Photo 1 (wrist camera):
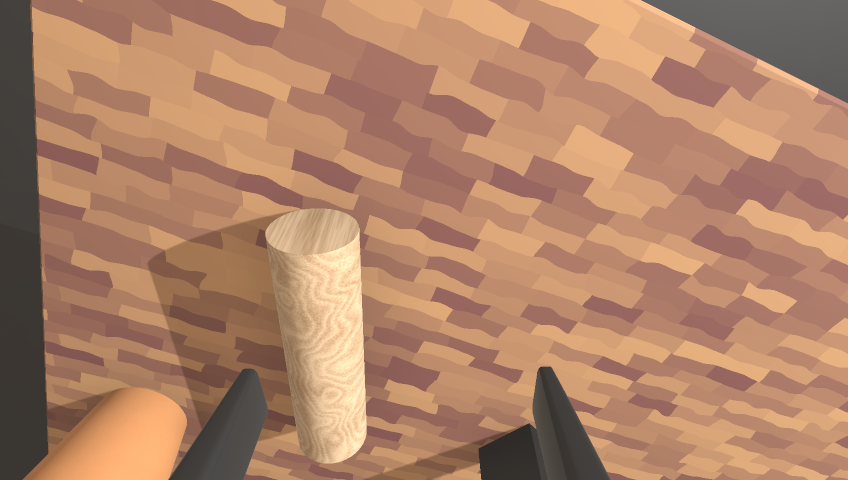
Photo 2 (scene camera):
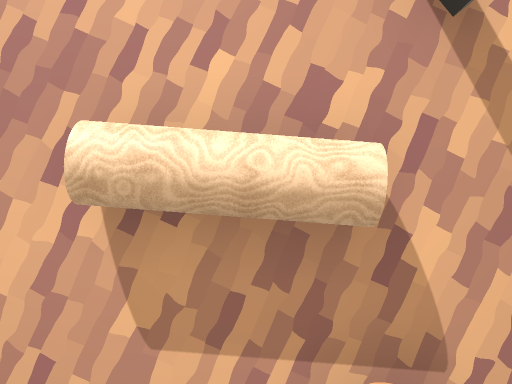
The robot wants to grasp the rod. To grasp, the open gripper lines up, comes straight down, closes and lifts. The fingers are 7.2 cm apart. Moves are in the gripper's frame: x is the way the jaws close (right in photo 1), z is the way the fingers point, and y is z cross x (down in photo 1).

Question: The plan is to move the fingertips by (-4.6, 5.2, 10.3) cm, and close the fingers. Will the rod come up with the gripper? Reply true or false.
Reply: true
